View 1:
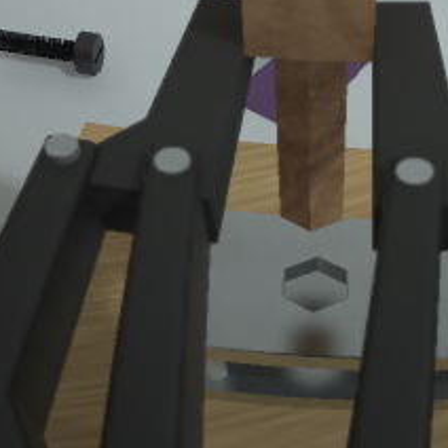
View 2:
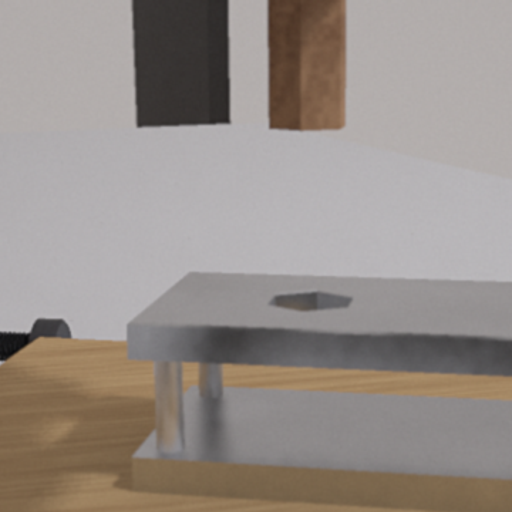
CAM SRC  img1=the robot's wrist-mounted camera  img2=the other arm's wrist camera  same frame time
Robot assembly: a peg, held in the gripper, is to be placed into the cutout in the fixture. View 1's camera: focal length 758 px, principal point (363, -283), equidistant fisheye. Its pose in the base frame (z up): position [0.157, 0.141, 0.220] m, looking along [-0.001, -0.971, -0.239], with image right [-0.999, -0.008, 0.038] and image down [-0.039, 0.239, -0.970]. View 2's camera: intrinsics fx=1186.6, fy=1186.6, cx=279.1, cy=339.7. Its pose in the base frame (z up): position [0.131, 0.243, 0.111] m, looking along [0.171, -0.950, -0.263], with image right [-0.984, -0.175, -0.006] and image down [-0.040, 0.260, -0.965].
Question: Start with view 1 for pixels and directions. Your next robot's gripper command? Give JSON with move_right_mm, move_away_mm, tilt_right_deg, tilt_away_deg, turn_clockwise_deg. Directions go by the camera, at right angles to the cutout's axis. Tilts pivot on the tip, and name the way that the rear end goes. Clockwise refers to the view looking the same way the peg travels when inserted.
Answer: {"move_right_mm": 0.5, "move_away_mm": 0.1, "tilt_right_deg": 0, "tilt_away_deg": 0, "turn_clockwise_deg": 0}
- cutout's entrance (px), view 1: (314, 283)
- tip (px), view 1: (312, 205)
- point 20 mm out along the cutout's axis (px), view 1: (314, 235)
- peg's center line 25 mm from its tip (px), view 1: (312, 123)
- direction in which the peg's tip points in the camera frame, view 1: [-0.04, 0.97, 0.24]
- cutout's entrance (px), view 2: (310, 300)
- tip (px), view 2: (307, 127)
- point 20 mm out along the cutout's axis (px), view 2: (310, 190)
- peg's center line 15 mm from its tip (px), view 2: (307, 38)
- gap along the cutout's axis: 30.9 mm
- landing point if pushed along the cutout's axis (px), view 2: (307, 300)
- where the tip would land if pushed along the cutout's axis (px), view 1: (312, 283)
